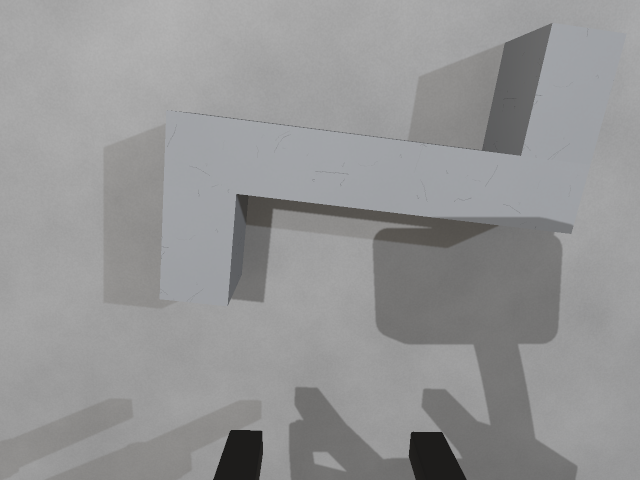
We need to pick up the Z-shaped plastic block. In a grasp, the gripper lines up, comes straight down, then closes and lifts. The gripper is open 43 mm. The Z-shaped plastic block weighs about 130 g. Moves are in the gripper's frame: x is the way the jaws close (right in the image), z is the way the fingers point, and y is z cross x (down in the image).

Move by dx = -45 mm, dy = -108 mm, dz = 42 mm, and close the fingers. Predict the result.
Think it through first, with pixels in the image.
Open fingertips: (131, 61) and (267, 65)
Their height above the table: 17 mm
Way in: clear.
Between the pads: nothing. They close 10 mm to the side of it.
Answer: The fingers miss it, and close on air.

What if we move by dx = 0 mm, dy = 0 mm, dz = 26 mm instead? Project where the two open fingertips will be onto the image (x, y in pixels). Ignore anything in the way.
(270, 391) and (393, 393)

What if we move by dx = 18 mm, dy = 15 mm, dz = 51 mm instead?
(320, 388) and (424, 389)

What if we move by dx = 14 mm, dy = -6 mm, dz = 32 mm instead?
(311, 368) and (430, 369)

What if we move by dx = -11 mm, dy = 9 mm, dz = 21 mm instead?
(236, 422) and (361, 423)

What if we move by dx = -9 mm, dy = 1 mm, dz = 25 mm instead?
(244, 395) and (368, 397)

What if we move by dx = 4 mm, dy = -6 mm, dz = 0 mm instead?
(277, 427) and (425, 428)

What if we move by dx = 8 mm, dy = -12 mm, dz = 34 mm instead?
(295, 347) and (413, 349)

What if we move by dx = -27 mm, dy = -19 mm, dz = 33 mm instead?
(195, 329) and (317, 331)
